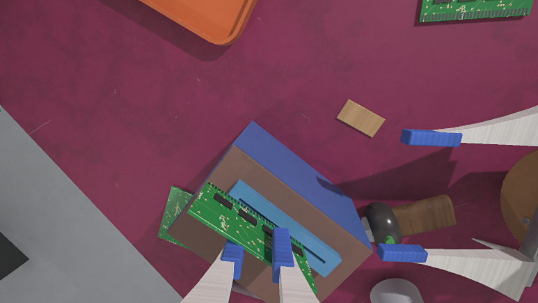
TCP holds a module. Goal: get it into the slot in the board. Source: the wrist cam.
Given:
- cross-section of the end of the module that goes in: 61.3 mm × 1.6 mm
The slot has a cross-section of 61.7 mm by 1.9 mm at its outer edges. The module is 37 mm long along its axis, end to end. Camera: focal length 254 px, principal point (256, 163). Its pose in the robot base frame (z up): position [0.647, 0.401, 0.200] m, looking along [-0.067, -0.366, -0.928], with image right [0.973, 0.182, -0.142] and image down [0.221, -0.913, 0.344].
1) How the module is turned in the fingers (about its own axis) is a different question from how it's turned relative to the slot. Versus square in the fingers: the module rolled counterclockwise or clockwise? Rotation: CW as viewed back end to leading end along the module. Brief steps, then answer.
Across its leading end, its midline runs from (208, 182) to (299, 243)
Square in the fingers, that would run from (199, 210) to (310, 217)
So it's rolled about 32° clockwise
Final answer: Clockwise
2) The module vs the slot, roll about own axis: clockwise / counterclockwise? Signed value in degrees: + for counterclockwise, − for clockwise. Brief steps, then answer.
Across its leading end, its midline runs from (208, 182) to (299, 243)
Matched to the slot, that would run from (210, 181) to (298, 245)
So it's rolled about 2° counterclockwise
Final answer: 2
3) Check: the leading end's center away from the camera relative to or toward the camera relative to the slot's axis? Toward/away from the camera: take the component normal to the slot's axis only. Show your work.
Leading end at (255, 214), slot at (282, 231)
Gap along the axis ≈ 4.4 mm
Pushed straight in, it lands at (255, 210)
Its miss has a component of 21.0 px toward the camera
Scale that way ≈ 1.66 px/mm
Offset = 21.0 / 1.66 = 12.7 mm
Final answer: Toward
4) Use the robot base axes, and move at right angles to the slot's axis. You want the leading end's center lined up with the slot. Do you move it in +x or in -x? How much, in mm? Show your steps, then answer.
Move right ≈ 14.9 mm, along [0.97, 0.20, -0.09]
Move away from the camera ≈ 12.6 mm, along [0.21, -0.97, 0.12]
x: 14.9 × 0.97 + 12.6 × 0.21 = 17.1 mm
Final answer: +x, 17.1 mm
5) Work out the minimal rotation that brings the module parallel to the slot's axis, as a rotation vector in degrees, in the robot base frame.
[1, -2, 0]
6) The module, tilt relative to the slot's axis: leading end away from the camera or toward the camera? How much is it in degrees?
0 degrees
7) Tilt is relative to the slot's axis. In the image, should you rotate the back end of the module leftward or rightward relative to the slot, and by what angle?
Leftward, 2°
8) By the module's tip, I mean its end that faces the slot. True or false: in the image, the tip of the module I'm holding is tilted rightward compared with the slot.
False
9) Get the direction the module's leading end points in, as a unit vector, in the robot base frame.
[-0.10, -0.15, -0.98]
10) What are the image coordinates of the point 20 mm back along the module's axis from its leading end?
(254, 232)
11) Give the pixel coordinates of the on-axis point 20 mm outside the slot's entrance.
(285, 252)
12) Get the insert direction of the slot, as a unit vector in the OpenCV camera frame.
[0.05, -0.23, 0.97]
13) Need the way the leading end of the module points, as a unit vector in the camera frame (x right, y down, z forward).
[0.01, -0.22, 0.97]
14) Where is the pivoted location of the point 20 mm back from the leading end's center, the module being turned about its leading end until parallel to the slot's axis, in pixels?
(253, 232)
